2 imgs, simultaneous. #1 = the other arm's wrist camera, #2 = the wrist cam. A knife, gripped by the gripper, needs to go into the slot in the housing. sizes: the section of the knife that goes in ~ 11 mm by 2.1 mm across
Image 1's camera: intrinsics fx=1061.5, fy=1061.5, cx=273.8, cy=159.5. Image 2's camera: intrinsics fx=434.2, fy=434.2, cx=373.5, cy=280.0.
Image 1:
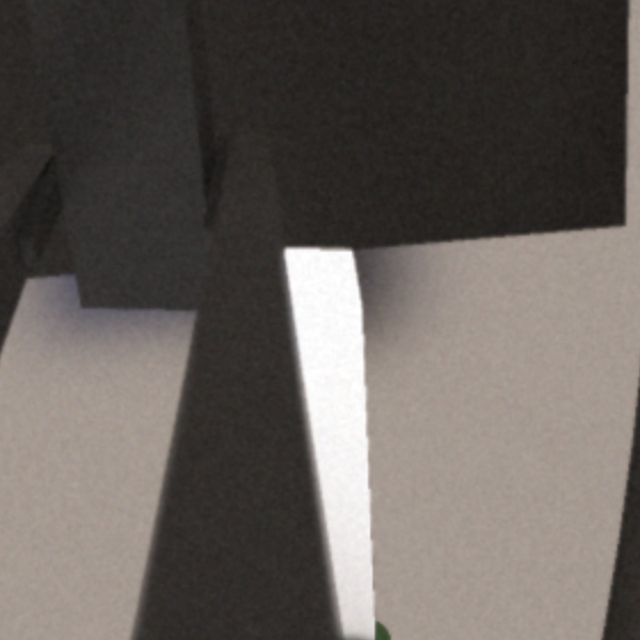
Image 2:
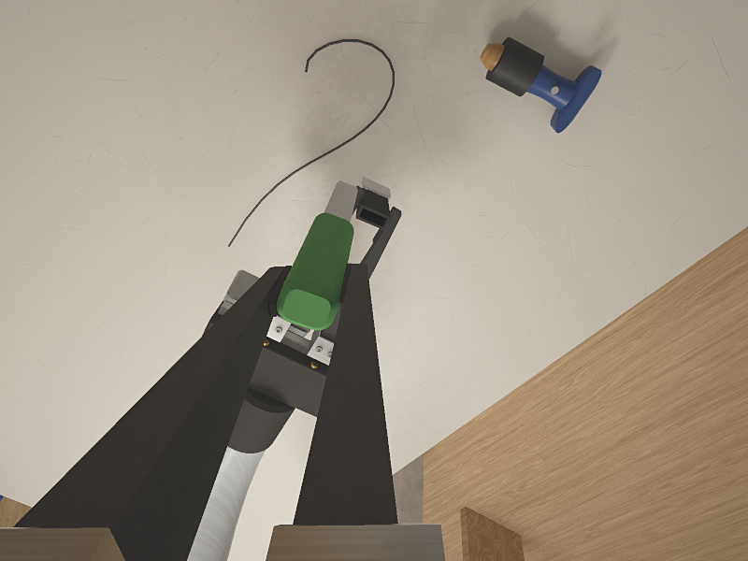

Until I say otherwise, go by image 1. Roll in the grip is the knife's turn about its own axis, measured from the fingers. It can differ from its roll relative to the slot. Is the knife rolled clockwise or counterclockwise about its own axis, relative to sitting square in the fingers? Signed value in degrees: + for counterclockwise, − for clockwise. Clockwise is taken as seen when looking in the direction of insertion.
-25
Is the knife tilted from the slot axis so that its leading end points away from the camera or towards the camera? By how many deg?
Away, 3°
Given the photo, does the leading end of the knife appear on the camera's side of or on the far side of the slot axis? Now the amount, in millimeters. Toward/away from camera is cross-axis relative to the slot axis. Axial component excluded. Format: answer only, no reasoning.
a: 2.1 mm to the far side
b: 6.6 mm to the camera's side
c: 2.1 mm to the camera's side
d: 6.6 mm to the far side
d
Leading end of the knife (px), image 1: (316, 248)
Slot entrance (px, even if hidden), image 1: (156, 291)
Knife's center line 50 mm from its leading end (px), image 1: (335, 543)
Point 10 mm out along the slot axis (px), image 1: (165, 356)
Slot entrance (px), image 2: (373, 217)
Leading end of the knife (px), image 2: (348, 184)
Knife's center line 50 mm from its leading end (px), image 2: (338, 214)
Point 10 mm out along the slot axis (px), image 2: (373, 223)
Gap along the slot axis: 0.4 mm
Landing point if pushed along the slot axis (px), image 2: (348, 184)
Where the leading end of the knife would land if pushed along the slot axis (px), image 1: (316, 246)
